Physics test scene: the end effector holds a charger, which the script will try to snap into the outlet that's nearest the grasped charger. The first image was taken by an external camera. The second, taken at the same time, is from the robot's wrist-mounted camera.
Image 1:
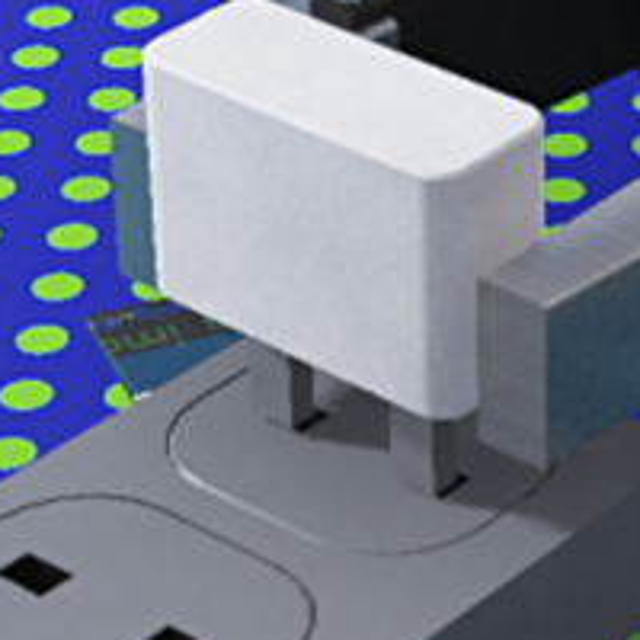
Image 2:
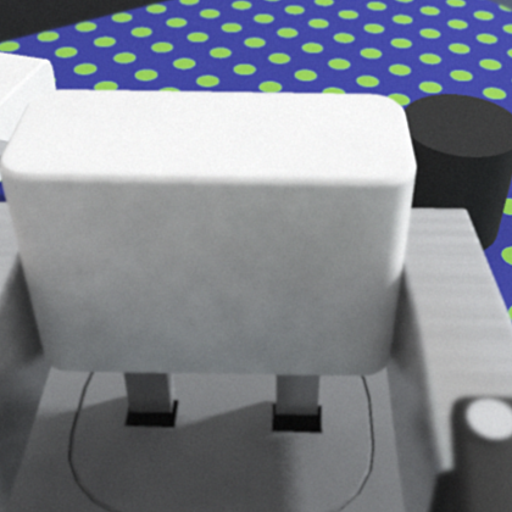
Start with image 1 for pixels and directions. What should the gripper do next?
Move the charger 1 mm to the right and 1 mm away from the viewer. Then push it straight in.
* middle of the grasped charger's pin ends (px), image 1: [352, 448]
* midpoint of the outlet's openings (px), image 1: [362, 444]
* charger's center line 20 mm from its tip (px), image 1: [348, 304]
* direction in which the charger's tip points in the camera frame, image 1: [-0.04, 0.85, 0.52]
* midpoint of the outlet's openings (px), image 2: [224, 415]
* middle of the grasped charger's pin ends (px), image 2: [224, 404]
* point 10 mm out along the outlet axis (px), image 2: [223, 371]
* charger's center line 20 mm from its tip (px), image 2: [220, 310]
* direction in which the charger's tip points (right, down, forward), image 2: [-0.01, 0.79, 0.62]
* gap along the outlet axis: 0 mm
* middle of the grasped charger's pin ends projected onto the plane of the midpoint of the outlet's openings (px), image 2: [224, 406]
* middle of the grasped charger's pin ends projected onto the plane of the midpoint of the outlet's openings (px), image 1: [353, 451]
